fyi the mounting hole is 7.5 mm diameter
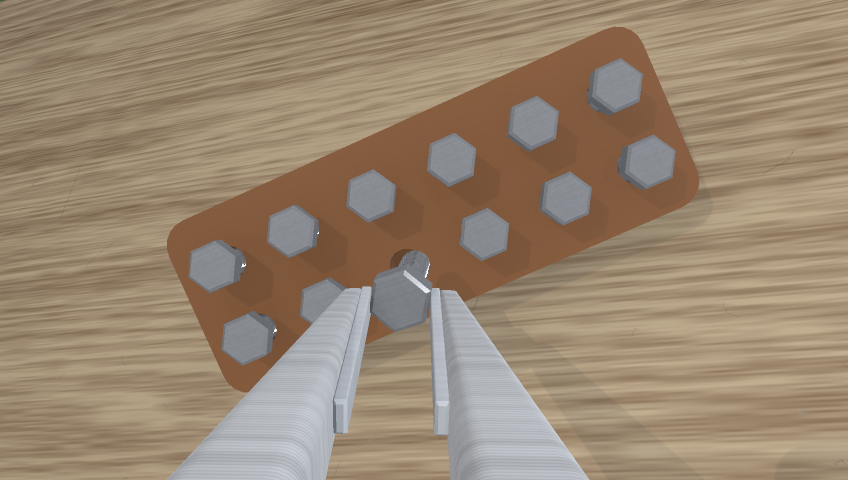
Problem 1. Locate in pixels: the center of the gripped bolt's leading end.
(415, 264)
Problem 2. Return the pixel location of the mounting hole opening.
(406, 265)
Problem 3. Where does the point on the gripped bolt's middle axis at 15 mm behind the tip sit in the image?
(406, 286)
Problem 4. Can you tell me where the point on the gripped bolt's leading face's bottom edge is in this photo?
(416, 278)
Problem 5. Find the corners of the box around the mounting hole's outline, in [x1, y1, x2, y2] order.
[389, 248, 423, 282]
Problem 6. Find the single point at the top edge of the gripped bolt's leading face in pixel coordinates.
(415, 250)
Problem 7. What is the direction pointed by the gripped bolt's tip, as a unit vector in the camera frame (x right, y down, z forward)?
[0.10, -0.21, 0.97]
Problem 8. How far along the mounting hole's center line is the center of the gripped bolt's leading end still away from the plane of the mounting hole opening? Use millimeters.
Can't tell exactly when looking along the axis: probably 9 to 23 mm. A side view would settle it.
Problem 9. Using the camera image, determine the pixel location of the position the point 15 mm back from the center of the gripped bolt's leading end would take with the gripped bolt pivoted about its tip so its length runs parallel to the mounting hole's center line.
(411, 271)
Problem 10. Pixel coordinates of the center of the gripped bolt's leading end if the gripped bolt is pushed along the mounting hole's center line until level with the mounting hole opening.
(418, 259)
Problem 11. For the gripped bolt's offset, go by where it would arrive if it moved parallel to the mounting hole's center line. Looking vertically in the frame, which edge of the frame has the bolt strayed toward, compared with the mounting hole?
The top edge
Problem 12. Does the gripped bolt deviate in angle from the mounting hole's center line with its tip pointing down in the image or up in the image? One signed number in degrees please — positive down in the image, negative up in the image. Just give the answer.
-9.8
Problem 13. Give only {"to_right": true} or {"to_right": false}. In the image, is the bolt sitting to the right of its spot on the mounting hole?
{"to_right": true}
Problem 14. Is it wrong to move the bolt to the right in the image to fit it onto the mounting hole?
Yes
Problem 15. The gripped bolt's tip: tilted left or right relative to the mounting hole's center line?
right
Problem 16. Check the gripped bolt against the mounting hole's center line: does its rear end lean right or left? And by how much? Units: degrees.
3.7° left
